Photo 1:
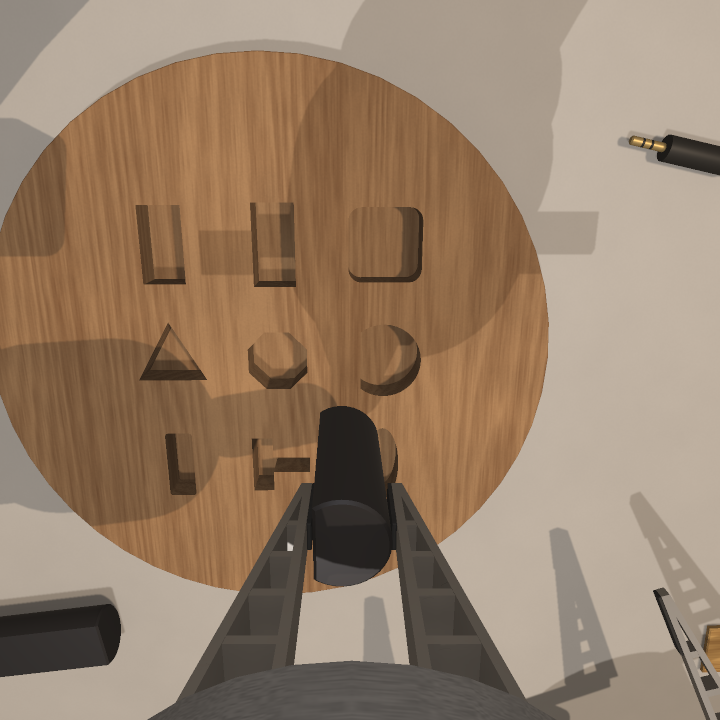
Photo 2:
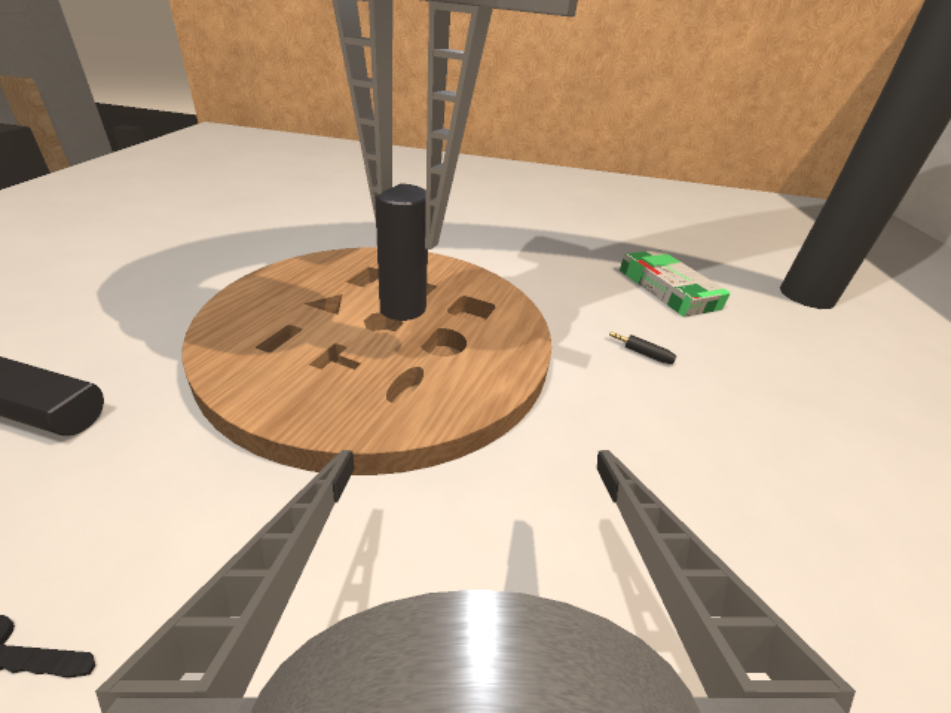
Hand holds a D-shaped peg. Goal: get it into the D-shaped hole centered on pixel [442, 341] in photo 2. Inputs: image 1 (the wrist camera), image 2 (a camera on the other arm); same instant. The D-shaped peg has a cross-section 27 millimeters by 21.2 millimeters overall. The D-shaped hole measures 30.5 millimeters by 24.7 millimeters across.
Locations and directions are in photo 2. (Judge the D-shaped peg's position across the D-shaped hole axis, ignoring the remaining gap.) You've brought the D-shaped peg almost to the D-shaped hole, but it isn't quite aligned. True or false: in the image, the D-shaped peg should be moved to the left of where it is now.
False
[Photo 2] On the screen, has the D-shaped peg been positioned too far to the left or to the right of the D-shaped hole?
It has been positioned too far to the left.
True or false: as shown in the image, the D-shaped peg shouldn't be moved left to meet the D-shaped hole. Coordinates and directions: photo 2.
True
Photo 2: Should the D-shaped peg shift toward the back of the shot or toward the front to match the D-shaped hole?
Toward the back
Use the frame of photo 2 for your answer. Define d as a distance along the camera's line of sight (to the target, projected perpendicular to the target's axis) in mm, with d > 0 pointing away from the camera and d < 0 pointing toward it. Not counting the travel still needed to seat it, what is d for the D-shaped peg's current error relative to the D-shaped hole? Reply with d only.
-11.0
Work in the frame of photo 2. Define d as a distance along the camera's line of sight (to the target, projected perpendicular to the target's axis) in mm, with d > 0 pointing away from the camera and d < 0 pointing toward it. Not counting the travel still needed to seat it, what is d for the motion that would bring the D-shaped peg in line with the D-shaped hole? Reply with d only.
11.0
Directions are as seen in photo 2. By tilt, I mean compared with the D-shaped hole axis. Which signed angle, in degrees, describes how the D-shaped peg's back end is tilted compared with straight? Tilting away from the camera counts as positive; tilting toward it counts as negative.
-2°
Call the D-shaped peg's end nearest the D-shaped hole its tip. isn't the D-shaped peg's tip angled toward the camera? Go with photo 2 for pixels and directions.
no
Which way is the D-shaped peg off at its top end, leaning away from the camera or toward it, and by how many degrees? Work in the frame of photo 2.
Toward the camera, 2°
